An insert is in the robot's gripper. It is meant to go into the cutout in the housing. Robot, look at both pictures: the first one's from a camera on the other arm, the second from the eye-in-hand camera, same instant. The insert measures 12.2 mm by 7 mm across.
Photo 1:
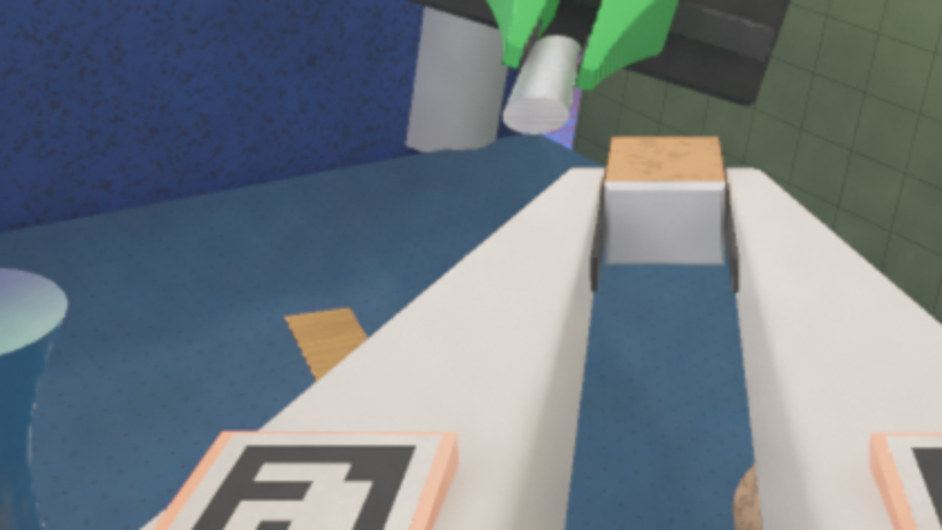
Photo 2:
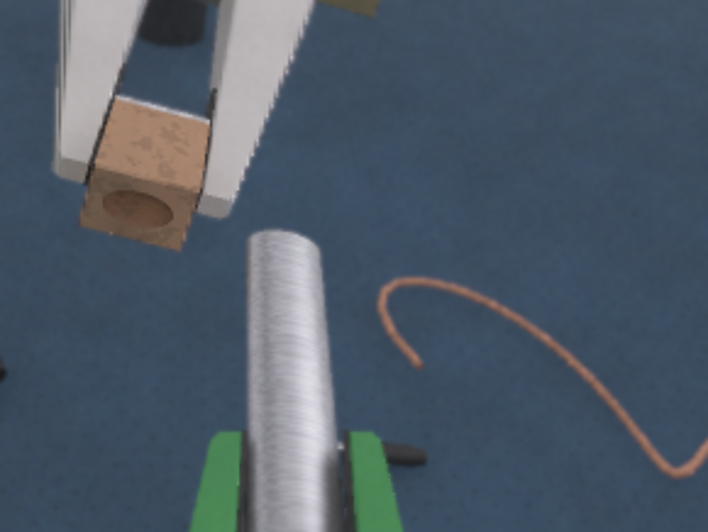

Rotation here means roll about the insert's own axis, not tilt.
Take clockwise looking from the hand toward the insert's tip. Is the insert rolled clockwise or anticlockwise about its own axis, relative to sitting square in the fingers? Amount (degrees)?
19.5° clockwise
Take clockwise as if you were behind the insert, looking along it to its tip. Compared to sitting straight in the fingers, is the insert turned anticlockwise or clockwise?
Clockwise
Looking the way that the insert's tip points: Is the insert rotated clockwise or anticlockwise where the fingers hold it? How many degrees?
19.5° clockwise
